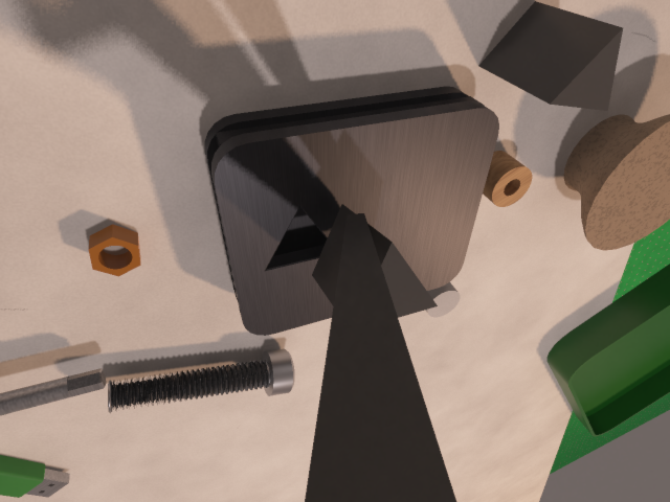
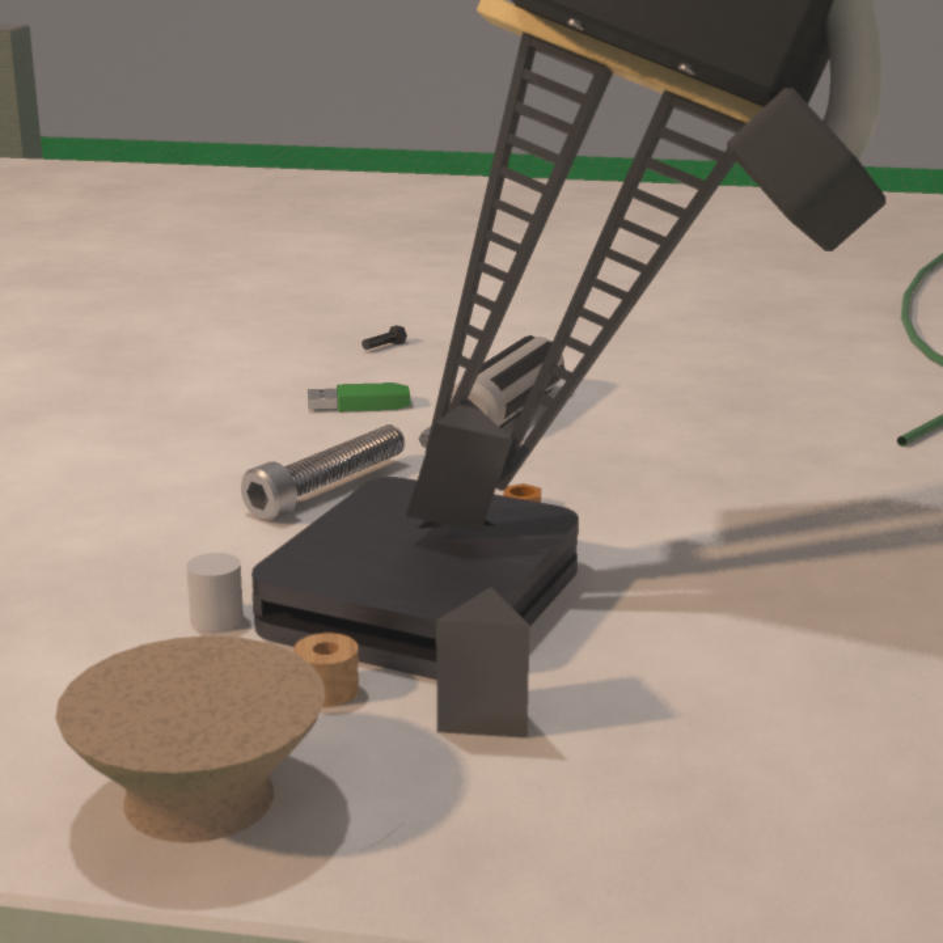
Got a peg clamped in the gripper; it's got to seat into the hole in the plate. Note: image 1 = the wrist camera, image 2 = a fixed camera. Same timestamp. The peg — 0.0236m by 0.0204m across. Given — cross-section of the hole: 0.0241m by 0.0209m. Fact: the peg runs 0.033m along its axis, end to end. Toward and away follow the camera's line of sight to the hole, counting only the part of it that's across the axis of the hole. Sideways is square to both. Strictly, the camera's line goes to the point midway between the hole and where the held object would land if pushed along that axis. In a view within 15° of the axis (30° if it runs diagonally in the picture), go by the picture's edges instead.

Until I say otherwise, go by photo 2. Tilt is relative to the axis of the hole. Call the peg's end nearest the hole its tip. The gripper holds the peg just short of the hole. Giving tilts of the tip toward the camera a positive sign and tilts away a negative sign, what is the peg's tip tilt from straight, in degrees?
-7°
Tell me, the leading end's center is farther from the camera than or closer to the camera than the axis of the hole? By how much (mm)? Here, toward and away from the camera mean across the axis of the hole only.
closer, 11.2 mm
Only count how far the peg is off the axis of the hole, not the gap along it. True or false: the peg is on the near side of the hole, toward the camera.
True
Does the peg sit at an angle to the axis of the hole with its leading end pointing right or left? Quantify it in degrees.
left, 16 degrees
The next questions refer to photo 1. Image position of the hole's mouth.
[302, 244]
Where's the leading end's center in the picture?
[346, 246]
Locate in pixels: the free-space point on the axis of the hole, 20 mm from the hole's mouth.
[323, 288]
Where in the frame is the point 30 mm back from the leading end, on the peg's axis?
[389, 289]
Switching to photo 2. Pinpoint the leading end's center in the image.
[442, 512]
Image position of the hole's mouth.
[454, 517]
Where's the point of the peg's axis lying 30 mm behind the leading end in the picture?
[469, 428]
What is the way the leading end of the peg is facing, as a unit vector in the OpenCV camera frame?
[-0.28, 0.84, 0.47]
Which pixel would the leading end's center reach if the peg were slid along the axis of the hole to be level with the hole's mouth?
[442, 532]
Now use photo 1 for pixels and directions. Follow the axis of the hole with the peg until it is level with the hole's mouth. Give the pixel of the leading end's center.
[338, 233]
